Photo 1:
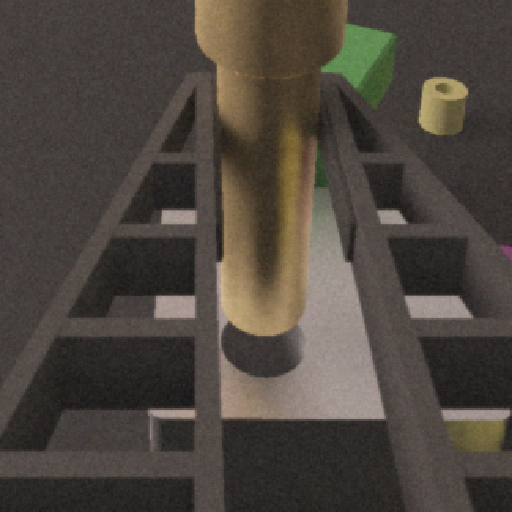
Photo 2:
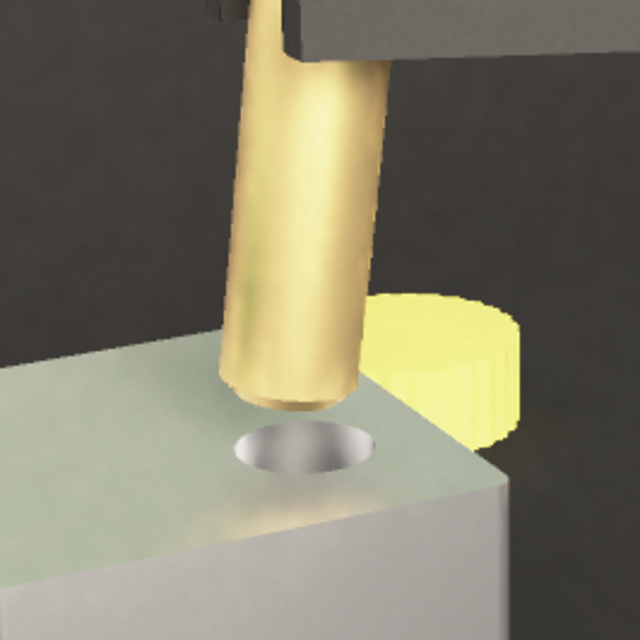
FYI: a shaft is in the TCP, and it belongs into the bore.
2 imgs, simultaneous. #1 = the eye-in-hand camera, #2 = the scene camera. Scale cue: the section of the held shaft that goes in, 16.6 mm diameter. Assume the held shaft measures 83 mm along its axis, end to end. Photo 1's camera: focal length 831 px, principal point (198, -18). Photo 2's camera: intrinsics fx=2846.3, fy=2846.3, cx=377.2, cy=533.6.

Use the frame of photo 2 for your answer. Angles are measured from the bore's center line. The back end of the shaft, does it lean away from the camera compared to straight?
Yes
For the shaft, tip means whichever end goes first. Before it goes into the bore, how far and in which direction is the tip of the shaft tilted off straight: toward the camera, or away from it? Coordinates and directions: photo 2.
2° toward the camera
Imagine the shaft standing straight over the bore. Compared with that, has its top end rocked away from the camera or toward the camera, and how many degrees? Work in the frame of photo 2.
Away from the camera, 2 degrees.
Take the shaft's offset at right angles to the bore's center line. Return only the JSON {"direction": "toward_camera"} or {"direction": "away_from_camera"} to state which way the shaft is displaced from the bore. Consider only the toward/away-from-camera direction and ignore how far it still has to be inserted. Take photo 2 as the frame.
{"direction": "toward_camera"}
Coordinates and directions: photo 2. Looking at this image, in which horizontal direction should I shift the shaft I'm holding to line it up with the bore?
To the right.
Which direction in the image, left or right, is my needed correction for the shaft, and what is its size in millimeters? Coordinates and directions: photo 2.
Right, 2 mm
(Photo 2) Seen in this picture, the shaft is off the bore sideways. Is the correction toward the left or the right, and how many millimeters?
Toward the right, 2 mm
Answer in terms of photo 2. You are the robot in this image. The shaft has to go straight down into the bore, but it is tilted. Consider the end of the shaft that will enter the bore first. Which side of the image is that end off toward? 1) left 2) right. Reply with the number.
1
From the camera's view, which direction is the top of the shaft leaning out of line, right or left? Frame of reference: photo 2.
Right
